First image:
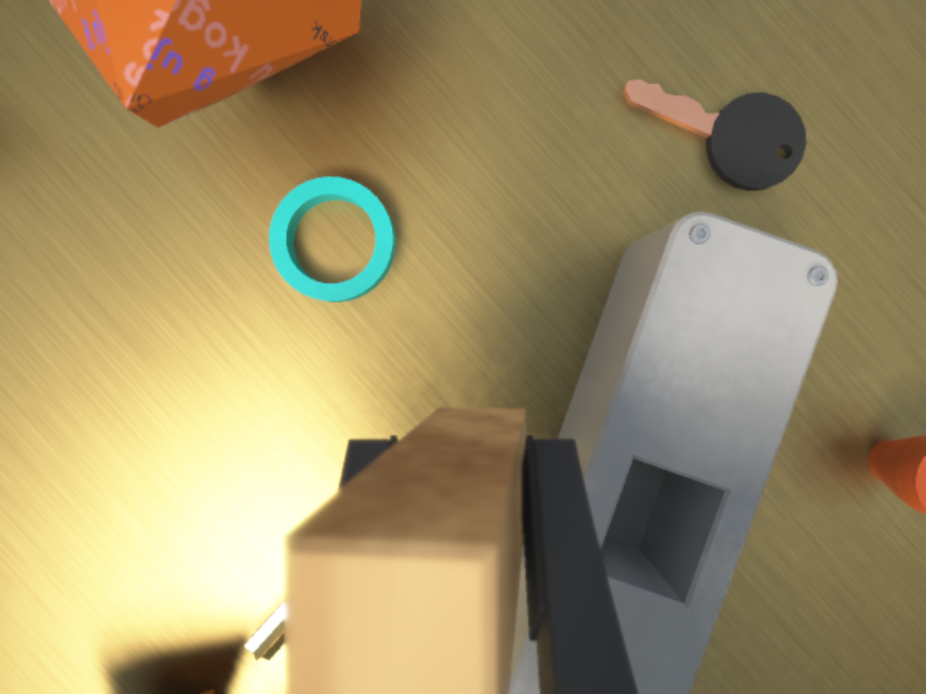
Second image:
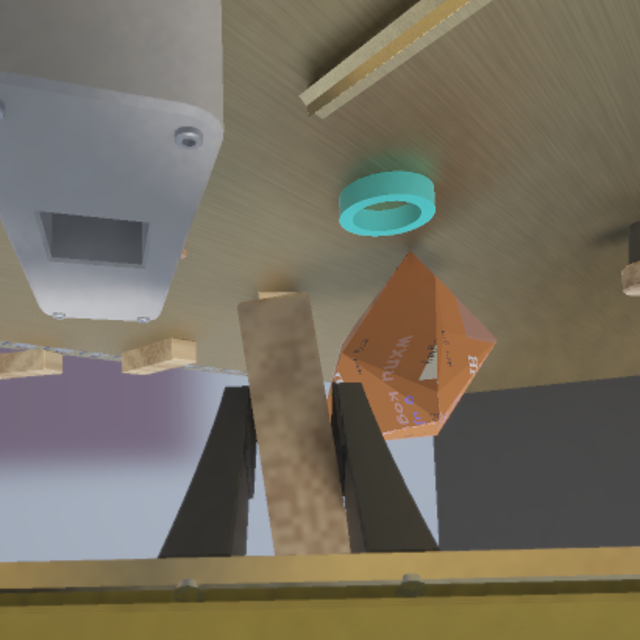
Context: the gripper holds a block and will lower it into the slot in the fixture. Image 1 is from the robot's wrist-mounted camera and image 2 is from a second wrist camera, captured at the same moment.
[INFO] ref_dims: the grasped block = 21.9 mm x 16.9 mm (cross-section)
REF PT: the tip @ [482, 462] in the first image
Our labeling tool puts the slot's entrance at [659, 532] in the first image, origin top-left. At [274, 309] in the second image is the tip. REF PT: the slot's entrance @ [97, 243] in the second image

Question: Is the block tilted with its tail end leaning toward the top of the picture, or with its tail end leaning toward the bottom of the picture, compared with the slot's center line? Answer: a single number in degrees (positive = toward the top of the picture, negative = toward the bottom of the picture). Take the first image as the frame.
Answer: -1
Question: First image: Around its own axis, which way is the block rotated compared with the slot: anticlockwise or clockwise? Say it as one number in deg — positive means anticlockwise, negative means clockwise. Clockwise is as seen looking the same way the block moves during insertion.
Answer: 19
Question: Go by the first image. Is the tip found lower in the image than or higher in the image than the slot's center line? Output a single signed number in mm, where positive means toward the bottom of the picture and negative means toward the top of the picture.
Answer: -17.4
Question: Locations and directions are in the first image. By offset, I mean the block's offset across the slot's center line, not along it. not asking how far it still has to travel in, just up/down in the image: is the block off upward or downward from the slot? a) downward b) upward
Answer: b
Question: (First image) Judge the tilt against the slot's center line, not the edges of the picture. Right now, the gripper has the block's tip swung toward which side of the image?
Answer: Right
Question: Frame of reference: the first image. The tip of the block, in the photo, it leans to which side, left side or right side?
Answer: right
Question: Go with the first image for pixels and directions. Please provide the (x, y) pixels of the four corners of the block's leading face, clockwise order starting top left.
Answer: [445, 411], [520, 412], [520, 513], [445, 511]
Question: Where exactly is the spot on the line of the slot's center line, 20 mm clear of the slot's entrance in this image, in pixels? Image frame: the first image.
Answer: [693, 565]
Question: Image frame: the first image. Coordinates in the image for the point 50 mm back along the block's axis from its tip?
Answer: [443, 552]
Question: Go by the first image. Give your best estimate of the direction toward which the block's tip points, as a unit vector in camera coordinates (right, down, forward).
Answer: [0.13, -0.04, 0.99]
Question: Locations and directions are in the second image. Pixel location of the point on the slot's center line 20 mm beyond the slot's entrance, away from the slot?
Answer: [96, 332]
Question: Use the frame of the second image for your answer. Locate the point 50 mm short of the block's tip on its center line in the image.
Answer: [305, 508]
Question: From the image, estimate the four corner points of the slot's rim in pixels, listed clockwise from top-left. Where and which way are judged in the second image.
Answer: [38, 212], [149, 224], [142, 267], [51, 260]
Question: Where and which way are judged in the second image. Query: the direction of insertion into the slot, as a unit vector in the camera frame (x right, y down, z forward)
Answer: [-0.03, -1.00, 0.09]
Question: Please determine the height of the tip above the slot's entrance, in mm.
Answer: 11.5 mm
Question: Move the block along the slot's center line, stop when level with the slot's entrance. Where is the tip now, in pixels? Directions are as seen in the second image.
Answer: [273, 265]
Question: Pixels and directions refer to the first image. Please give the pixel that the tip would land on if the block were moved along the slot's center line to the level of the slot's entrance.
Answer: [480, 451]
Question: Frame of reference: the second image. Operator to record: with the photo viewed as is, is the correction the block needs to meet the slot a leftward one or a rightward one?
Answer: Leftward
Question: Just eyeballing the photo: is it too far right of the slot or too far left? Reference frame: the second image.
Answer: It's too far right.
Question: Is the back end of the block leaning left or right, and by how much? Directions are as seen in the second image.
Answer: Right, 7°
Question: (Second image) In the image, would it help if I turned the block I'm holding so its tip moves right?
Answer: Yes
